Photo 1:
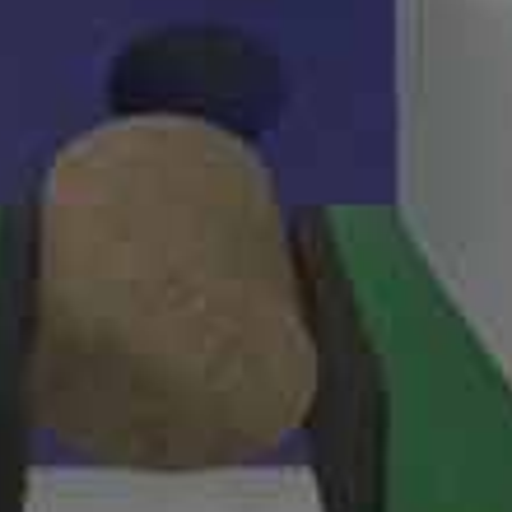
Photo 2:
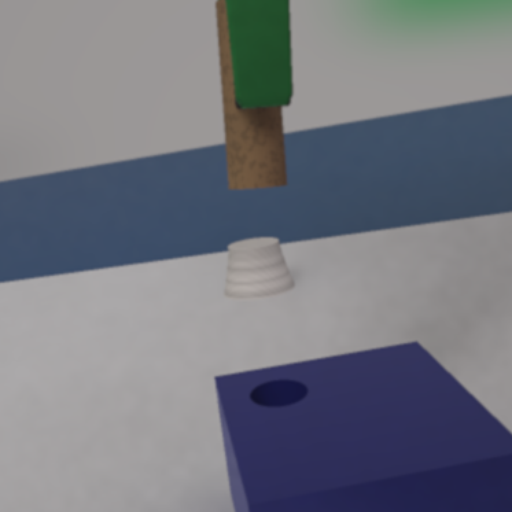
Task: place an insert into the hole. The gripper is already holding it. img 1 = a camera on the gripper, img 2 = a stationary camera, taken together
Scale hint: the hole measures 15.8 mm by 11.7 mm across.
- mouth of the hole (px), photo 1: (197, 90)
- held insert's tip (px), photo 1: (157, 196)
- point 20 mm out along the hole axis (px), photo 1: (180, 126)
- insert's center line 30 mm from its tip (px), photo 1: (169, 334)
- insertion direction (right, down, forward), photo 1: [0.10, -0.16, 0.98]
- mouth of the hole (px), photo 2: (278, 392)
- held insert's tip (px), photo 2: (258, 187)
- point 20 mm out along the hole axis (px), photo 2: (266, 296)
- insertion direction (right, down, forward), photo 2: [0.13, 0.98, 0.12]
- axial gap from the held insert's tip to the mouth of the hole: 42 mm
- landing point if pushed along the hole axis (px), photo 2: (285, 391)
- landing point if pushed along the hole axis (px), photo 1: (197, 104)
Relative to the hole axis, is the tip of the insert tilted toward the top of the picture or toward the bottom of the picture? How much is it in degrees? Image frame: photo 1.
up, 4°
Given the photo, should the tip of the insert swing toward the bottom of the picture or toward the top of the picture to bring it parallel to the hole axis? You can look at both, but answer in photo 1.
down
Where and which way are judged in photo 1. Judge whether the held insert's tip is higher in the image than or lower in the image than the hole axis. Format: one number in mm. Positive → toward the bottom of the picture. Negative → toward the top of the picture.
+1
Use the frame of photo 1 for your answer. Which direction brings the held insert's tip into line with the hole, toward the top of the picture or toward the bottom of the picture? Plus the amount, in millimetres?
up, 1 mm
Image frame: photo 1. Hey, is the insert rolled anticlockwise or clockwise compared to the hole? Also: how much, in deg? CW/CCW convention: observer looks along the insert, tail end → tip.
clockwise, 2°
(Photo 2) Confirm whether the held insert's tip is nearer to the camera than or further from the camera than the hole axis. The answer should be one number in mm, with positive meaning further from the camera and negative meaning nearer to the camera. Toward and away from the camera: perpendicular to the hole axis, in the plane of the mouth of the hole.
0
